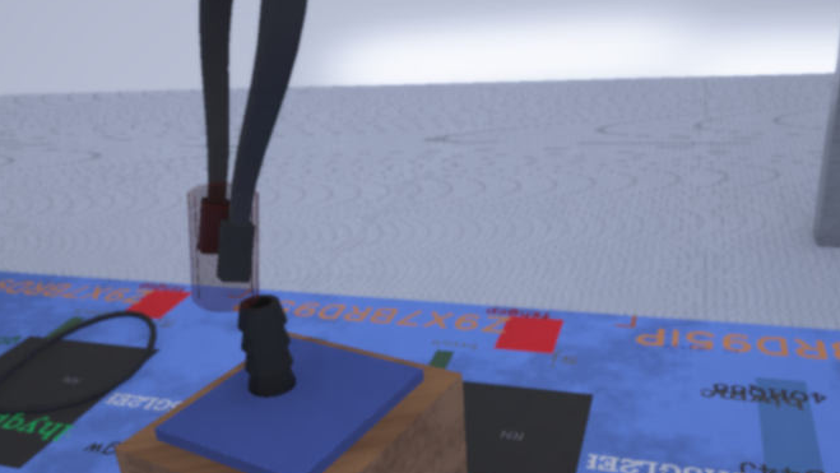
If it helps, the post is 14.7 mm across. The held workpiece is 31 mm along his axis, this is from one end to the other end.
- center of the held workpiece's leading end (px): [225, 296]
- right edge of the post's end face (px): [278, 299]
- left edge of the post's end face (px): [239, 305]
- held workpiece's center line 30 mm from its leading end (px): [223, 197]
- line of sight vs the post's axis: 66°
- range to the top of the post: 23.9 cm
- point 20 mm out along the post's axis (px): [248, 237]
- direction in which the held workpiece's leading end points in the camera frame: [-0.06, 0.88, 0.48]
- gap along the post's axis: 4.3 mm
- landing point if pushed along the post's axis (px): [228, 310]
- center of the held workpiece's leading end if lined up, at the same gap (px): [257, 288]
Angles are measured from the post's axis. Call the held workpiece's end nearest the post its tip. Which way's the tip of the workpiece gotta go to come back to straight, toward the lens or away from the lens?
Toward
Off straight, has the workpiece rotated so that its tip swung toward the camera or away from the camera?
Away from the camera
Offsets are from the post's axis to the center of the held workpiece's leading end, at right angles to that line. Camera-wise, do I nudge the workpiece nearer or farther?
farther
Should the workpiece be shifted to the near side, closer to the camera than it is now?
No
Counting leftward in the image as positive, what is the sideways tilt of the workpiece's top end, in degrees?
-8°
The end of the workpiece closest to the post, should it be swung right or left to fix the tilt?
It should be swung right.
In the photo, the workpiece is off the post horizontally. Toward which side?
The left side
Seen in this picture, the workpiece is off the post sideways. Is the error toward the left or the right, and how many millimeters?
Toward the left, 9.0 mm
